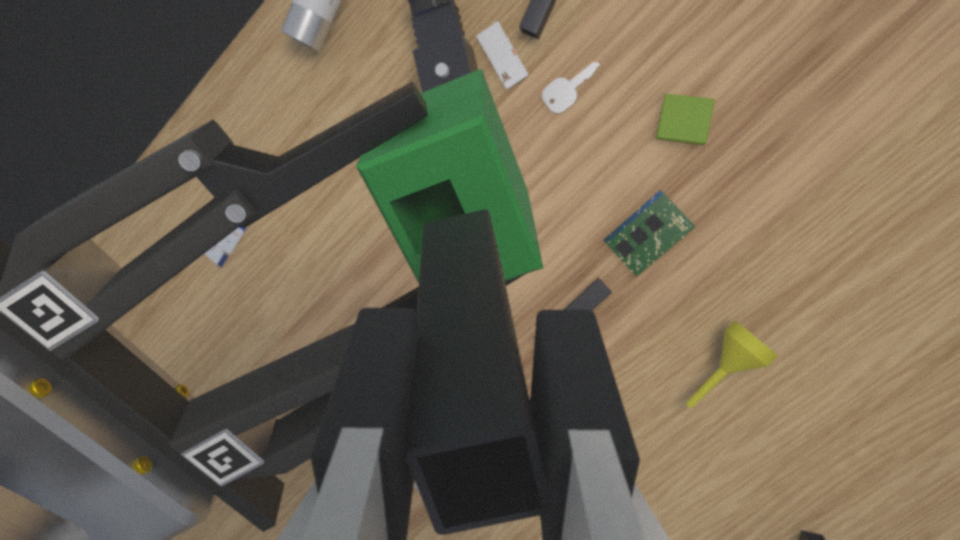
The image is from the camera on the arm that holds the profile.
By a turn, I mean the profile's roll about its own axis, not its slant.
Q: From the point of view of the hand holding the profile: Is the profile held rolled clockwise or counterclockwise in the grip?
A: counterclockwise
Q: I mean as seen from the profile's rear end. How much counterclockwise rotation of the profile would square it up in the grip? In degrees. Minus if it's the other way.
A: -13
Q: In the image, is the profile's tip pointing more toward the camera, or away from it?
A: away
